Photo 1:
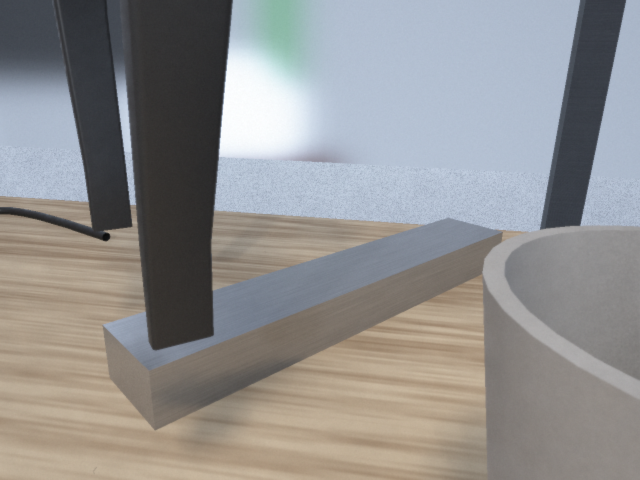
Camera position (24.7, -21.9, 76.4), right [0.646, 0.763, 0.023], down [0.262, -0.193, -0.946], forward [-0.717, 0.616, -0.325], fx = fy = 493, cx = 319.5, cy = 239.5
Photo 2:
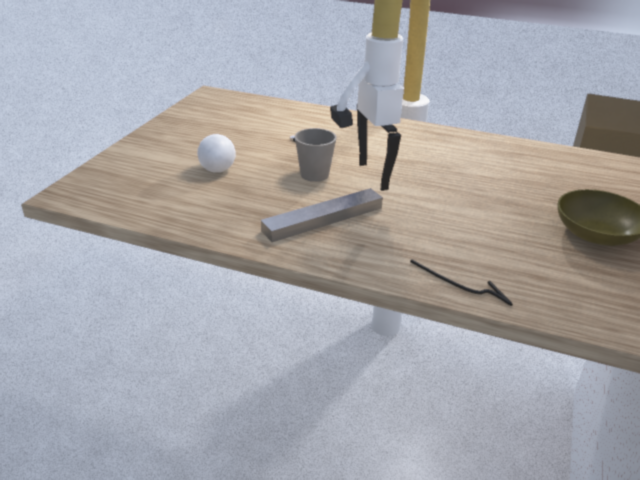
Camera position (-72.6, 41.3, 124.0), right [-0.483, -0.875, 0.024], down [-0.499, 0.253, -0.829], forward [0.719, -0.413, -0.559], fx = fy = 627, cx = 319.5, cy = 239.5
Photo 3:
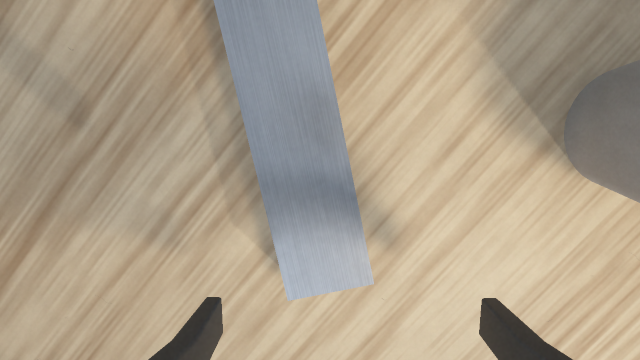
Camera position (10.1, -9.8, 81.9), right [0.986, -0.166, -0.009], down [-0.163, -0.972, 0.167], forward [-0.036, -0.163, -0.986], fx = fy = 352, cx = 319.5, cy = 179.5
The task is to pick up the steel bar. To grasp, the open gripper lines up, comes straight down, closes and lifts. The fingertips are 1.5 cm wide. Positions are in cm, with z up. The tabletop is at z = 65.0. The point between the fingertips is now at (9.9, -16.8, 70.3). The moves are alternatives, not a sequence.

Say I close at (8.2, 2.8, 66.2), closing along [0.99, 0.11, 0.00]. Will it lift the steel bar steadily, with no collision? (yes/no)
no

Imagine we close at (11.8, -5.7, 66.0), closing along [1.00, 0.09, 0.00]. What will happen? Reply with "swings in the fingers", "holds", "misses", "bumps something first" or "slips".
bumps something first
